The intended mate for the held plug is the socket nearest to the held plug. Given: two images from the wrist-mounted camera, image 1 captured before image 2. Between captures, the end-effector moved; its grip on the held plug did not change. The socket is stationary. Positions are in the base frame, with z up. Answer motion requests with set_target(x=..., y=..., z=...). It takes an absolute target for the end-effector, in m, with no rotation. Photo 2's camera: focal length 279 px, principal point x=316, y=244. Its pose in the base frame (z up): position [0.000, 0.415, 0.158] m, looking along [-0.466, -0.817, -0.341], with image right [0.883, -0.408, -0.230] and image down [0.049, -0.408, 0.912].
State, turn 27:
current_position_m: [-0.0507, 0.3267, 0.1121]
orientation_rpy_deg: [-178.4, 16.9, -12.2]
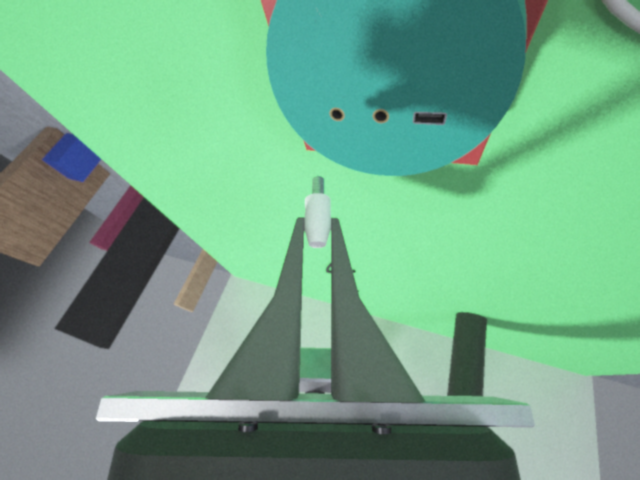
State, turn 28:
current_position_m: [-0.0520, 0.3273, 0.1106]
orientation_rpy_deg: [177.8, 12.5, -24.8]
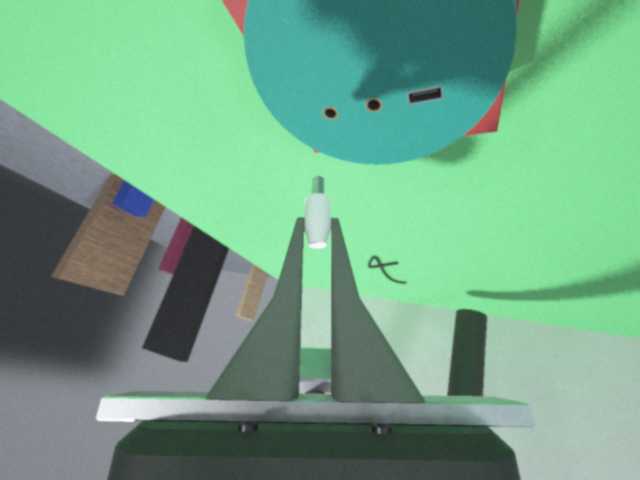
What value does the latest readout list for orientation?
[177.8, 12.5, -24.8]
